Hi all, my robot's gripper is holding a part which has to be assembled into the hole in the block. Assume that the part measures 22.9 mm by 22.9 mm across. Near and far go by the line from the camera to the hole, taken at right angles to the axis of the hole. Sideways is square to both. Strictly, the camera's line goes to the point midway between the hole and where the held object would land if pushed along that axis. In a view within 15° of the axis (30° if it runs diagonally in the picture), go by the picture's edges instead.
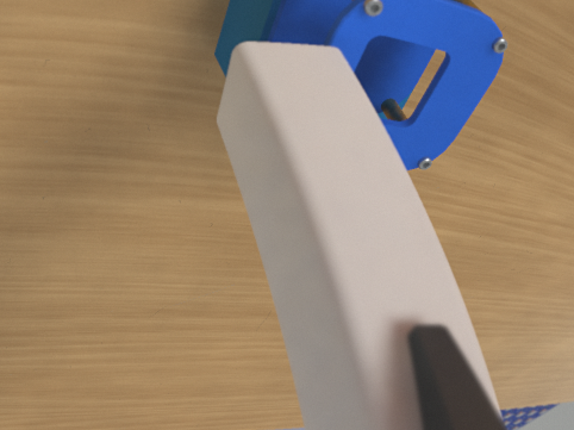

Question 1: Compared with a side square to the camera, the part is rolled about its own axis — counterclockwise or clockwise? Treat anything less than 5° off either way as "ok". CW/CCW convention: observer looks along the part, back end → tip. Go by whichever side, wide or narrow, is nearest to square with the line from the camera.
Clockwise
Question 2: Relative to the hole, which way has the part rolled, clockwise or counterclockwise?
Counterclockwise
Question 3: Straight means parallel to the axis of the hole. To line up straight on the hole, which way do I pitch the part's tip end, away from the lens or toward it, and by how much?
Away from the lens, 3°
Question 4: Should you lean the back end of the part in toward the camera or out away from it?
toward
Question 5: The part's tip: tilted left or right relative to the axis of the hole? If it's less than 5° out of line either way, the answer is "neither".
neither
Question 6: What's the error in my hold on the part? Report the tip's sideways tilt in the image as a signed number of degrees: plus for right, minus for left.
3°
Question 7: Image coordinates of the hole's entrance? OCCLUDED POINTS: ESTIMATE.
(394, 84)
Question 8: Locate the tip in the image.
(276, 85)
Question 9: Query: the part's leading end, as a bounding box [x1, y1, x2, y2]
[218, 42, 337, 122]
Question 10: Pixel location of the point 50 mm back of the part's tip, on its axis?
(364, 303)
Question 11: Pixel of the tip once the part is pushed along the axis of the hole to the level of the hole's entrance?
(272, 77)
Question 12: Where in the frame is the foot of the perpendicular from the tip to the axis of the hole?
(399, 92)
